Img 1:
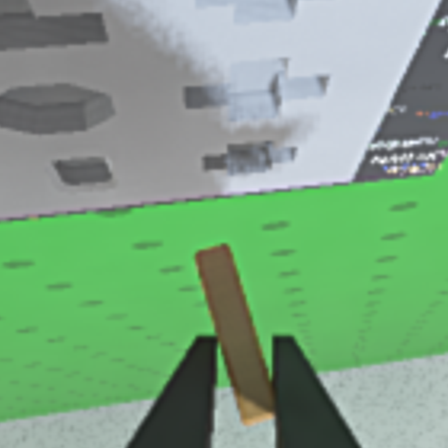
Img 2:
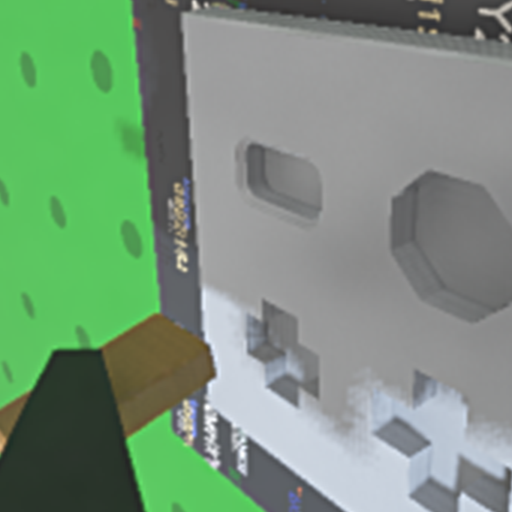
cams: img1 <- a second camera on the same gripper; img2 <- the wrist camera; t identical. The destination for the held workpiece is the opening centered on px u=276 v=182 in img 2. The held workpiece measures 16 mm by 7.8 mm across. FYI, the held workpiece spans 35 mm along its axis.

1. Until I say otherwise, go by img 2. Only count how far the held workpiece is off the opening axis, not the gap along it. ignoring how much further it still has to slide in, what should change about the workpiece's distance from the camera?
make it closer
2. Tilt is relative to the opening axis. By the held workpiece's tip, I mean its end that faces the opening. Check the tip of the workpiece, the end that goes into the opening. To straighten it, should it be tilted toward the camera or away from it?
Away from it
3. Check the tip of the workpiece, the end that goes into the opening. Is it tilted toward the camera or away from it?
Toward the camera
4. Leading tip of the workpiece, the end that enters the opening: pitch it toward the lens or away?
Away
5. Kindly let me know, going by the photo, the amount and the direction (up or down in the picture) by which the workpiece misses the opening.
Down, 19 mm
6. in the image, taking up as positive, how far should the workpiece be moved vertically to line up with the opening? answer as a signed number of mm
+19 mm
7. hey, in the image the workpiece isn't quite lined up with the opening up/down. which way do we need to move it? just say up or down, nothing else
up
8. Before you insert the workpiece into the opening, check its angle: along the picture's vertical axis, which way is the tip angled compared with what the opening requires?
Up
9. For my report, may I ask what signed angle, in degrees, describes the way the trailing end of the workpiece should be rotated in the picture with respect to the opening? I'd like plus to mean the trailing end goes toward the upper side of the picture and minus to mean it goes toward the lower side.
+8°
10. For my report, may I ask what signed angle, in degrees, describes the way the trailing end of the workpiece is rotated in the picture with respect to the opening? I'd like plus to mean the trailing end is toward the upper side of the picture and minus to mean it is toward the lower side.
-8°
